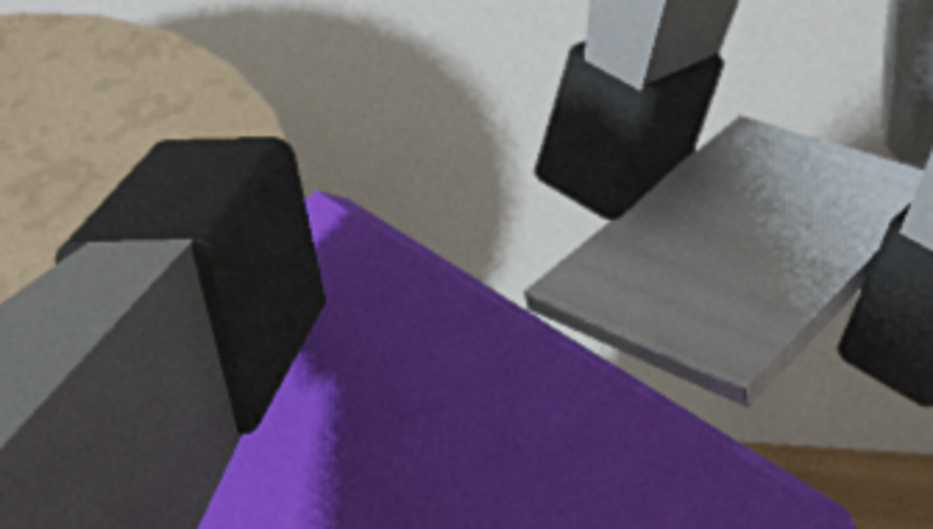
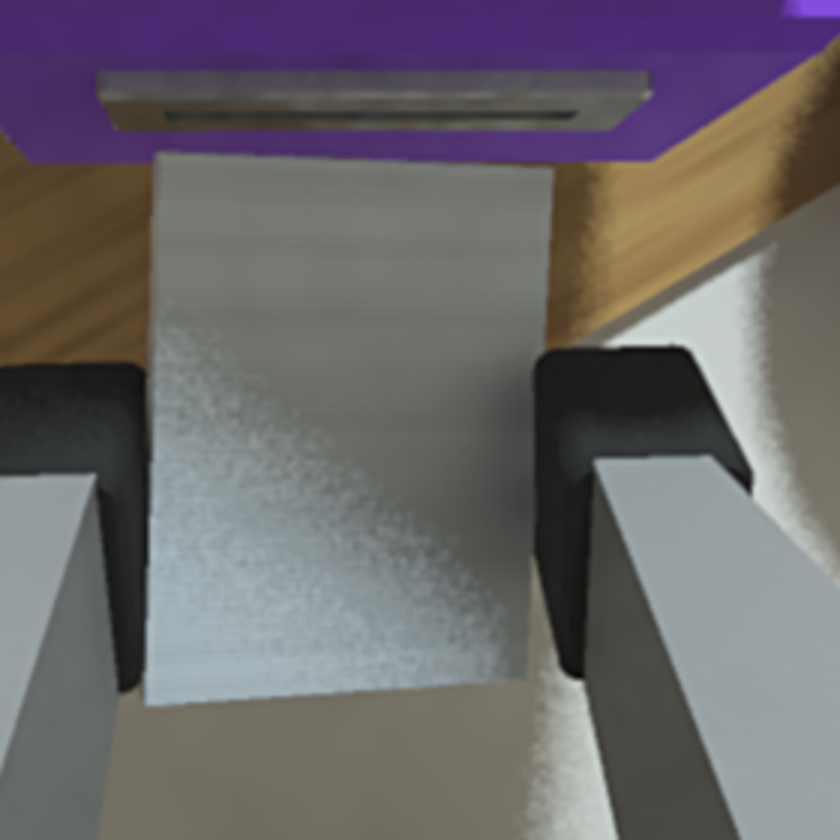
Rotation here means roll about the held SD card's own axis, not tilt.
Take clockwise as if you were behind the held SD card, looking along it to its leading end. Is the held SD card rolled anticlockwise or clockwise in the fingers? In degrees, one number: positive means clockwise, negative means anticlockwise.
17
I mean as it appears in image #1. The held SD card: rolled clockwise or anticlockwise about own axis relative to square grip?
anticlockwise
